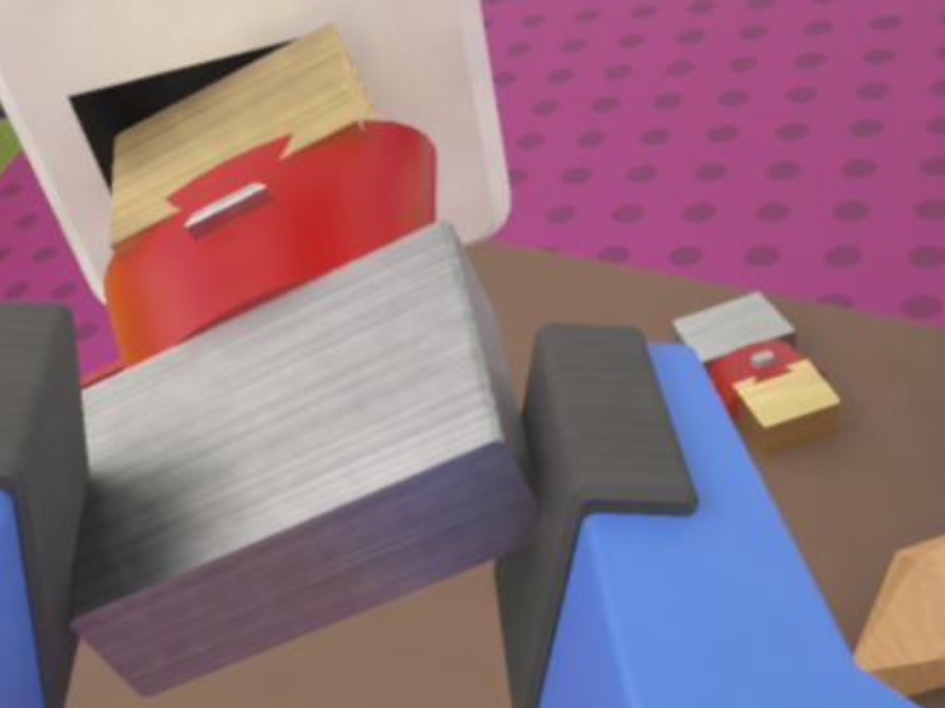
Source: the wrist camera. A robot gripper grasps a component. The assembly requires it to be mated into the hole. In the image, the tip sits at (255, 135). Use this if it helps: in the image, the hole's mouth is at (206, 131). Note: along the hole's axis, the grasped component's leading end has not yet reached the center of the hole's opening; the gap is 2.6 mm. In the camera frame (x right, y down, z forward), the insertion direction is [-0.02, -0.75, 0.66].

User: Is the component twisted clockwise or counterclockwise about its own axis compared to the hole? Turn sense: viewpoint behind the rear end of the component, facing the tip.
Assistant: Counterclockwise
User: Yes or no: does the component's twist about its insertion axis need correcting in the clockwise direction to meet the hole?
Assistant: Yes
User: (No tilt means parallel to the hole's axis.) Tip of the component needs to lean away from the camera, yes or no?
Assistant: No
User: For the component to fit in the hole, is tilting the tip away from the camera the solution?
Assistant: No
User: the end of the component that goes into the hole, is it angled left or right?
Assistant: left
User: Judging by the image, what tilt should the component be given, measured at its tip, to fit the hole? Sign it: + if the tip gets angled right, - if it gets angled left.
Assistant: 3°
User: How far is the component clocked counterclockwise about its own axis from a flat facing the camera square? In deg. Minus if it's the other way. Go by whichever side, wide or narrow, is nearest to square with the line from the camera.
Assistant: 22
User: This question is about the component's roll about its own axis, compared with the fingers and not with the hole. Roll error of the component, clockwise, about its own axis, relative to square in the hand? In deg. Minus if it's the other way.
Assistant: -29
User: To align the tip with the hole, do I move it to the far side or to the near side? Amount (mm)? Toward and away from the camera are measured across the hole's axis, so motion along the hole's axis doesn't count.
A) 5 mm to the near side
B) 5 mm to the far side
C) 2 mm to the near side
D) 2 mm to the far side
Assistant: D
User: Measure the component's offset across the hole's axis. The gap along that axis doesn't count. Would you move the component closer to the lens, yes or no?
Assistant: No
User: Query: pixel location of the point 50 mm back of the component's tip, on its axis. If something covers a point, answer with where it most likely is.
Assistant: (296, 488)
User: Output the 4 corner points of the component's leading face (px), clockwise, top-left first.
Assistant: (122, 132), (327, 23), (384, 138), (190, 235)
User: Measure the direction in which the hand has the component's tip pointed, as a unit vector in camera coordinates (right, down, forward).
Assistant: [-0.09, -0.68, 0.73]
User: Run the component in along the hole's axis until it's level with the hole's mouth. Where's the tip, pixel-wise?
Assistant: (255, 120)
